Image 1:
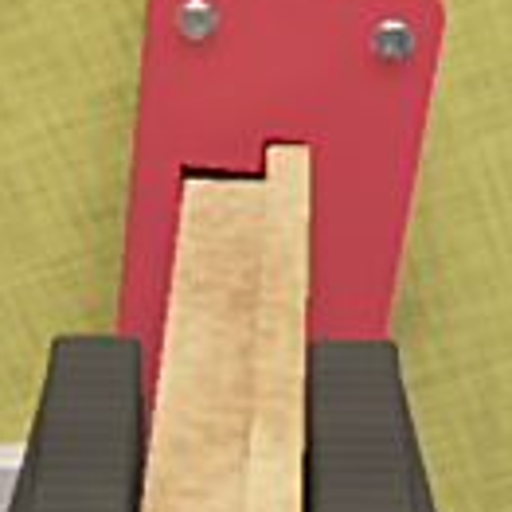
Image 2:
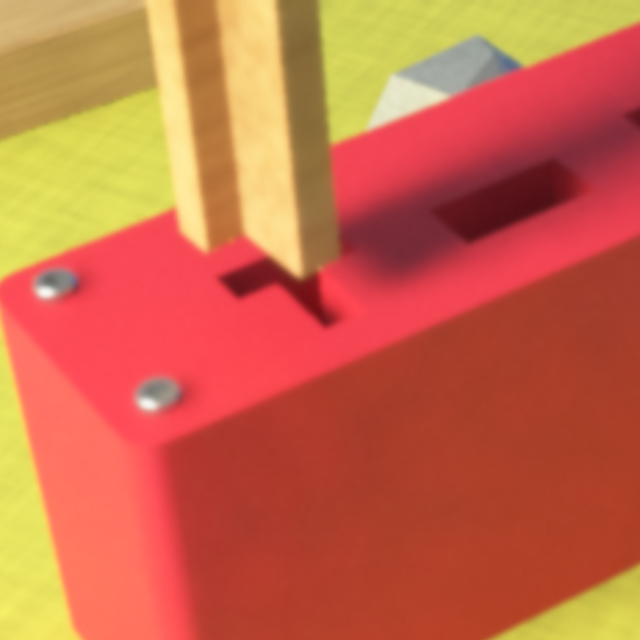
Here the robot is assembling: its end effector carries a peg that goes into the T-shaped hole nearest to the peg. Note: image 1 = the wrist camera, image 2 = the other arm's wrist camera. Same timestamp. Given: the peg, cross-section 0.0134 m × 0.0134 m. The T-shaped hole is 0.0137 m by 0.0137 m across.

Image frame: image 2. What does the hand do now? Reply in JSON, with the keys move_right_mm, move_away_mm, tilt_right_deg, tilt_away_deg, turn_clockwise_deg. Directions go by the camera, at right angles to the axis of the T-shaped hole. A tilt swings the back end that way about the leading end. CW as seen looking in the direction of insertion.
{"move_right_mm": 2.5, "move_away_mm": 0.5, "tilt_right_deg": 0, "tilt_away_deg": 3, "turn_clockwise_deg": 6}
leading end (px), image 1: [246, 197]
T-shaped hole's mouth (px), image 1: [238, 188]
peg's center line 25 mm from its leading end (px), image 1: [237, 319]
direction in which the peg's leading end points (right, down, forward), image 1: [0.06, -0.57, 0.82]
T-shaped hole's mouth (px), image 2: [309, 285]
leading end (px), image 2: [279, 240]
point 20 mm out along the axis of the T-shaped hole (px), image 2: [290, 101]
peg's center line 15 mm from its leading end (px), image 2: [264, 103]
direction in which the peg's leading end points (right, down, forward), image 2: [0.03, 0.62, 0.79]
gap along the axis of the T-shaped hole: 5.8 mm
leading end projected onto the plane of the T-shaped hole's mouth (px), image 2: [284, 291]
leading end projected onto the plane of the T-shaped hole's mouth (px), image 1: [246, 171]
